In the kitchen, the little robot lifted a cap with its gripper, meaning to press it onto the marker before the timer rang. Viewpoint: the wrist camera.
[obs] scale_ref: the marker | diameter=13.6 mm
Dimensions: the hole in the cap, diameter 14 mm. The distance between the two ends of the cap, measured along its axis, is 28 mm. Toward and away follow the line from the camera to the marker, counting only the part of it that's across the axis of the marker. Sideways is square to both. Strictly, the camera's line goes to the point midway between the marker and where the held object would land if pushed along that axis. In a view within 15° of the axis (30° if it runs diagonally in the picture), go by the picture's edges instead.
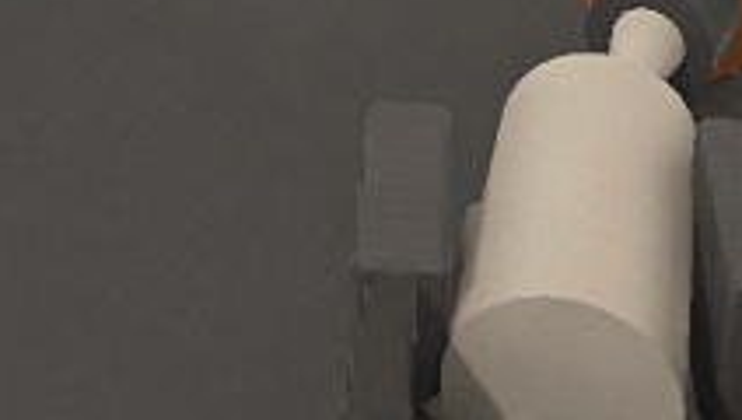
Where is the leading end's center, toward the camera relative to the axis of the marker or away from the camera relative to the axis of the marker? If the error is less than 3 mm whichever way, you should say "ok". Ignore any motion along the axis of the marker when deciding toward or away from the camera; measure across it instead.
ok
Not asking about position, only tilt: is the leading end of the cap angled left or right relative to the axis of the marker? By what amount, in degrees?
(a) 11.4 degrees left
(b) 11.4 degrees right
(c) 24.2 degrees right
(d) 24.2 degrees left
a
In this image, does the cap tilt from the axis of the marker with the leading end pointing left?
yes
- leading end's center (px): (599, 136)
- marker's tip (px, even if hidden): (627, 81)
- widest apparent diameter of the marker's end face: 48 px
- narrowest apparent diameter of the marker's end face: 37 px
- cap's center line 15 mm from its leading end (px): (580, 262)
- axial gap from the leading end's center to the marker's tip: 8.7 mm
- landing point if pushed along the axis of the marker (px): (627, 80)
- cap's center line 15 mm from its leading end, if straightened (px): (540, 250)
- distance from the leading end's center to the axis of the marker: 0.1 mm
